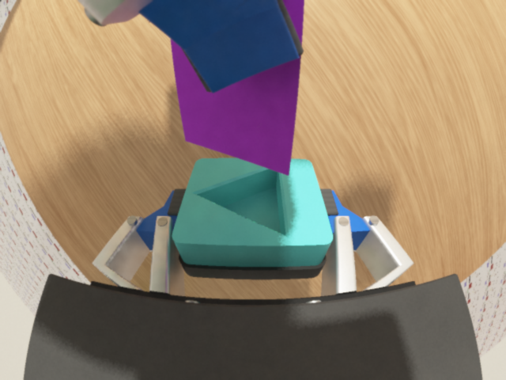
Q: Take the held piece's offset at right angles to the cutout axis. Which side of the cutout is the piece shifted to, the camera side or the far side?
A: The camera side, 1.3 mm.
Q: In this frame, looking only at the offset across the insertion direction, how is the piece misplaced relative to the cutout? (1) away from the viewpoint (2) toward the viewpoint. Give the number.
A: 2
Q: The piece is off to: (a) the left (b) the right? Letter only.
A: a
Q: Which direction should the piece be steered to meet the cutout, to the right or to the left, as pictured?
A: It should be steered to the right.
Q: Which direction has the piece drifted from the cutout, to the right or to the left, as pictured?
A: It has drifted to the left.
